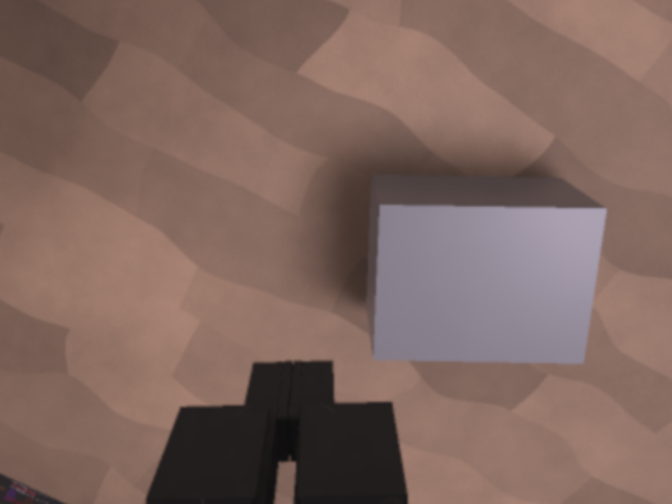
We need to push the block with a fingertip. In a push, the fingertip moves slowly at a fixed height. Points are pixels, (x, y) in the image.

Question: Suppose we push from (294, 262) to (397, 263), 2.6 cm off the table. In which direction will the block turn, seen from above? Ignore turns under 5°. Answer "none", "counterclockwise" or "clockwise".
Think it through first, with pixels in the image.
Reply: In the image, it goes mostly right.
The center of mass is at (471, 264). Projected to the push's height, it's at (474, 268).
The push's line passes through the center of mass.
Pushing right, through the center of mass, slides it with almost no turn.
Answer: none
